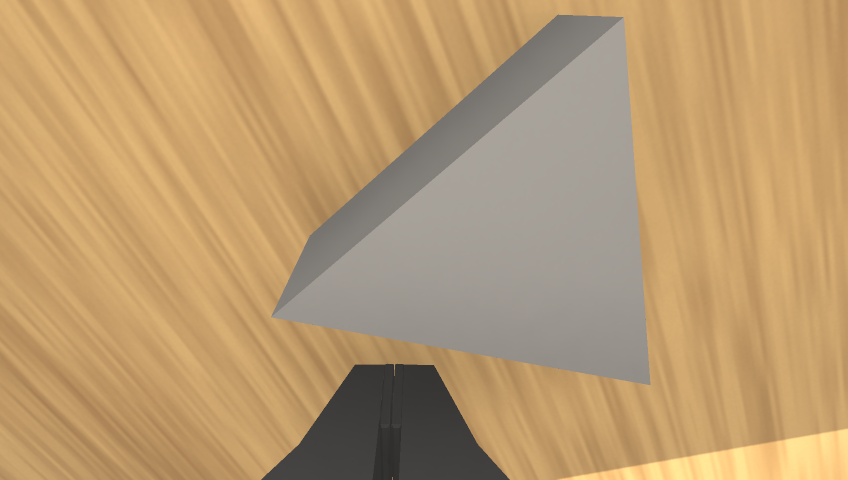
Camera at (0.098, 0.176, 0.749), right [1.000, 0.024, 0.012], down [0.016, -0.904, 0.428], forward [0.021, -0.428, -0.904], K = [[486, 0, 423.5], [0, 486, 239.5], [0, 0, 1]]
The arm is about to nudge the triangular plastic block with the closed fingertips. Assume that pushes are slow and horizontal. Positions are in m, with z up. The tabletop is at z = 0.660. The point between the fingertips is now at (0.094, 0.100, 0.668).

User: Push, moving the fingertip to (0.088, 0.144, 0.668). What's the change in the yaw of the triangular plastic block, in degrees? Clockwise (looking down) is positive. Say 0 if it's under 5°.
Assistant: 36

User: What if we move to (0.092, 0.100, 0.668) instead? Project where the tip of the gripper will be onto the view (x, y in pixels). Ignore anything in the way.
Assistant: (384, 394)
